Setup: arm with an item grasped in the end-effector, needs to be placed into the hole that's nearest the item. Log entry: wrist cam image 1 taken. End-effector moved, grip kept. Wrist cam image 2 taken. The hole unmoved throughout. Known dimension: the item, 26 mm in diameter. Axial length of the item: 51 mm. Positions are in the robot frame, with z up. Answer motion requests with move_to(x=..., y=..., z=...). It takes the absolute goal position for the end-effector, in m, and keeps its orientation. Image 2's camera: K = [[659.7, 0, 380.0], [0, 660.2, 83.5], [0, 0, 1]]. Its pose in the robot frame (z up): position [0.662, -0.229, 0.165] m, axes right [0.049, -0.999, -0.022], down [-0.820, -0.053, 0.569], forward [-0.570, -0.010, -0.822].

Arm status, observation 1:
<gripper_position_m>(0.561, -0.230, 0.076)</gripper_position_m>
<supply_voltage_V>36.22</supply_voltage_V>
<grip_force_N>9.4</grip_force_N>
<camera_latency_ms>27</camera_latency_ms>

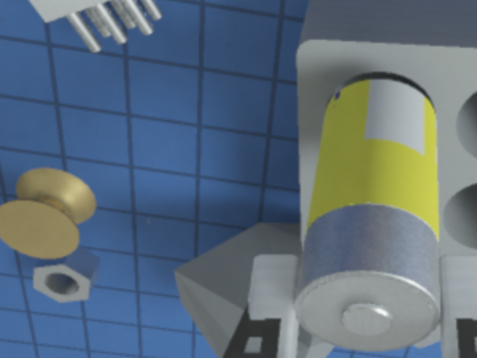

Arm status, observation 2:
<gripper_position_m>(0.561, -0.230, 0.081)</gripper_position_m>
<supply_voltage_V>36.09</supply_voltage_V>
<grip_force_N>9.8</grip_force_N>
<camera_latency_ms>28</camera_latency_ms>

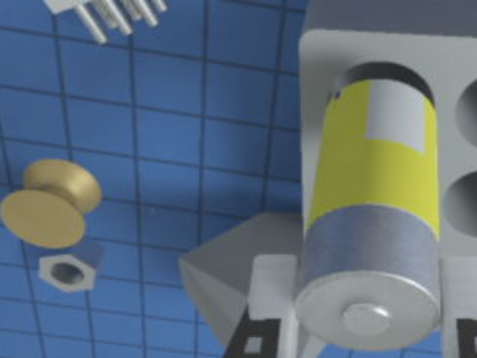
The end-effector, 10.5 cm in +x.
move_to(x=0.666, y=-0.230, z=0.081)
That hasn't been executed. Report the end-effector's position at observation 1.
(0.561, -0.230, 0.076)
